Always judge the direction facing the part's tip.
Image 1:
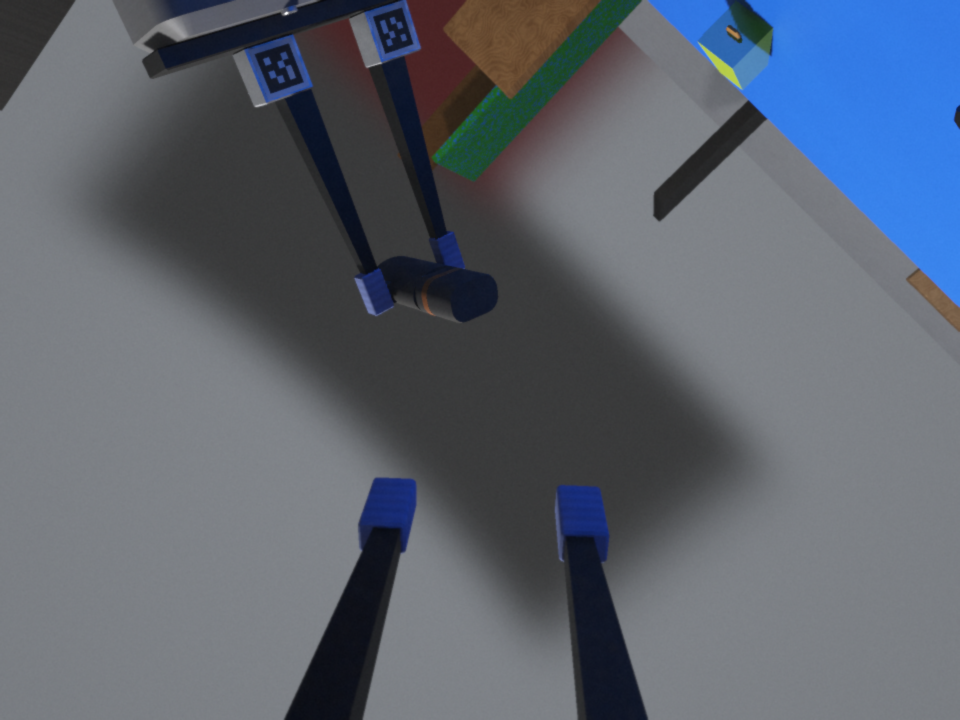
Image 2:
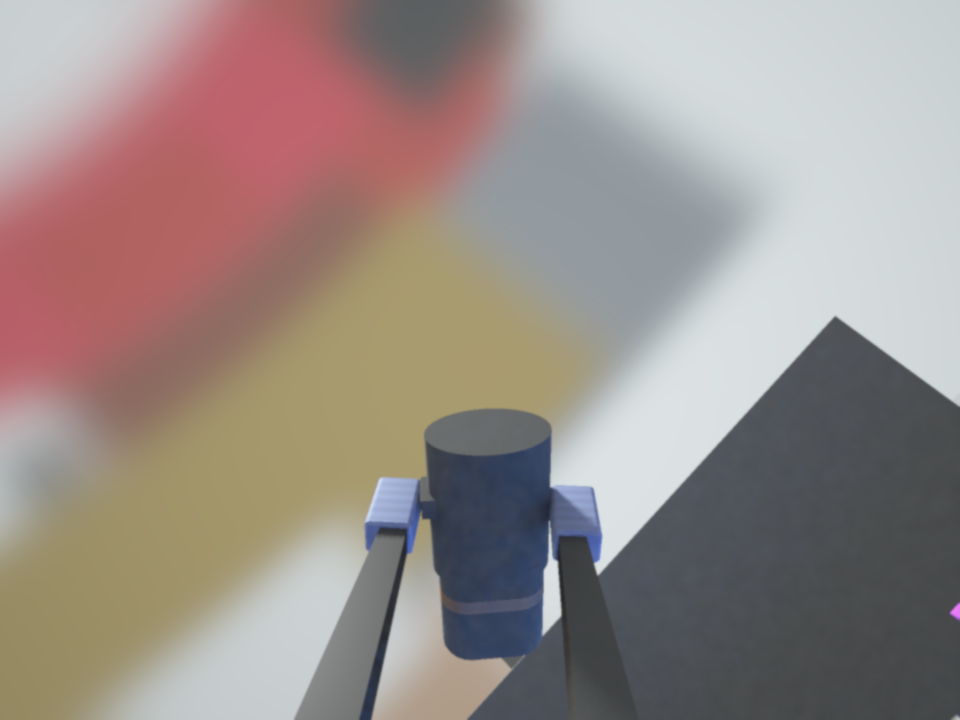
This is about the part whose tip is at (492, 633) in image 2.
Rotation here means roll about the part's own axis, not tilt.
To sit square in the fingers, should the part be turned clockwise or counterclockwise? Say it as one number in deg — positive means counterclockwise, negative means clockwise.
8
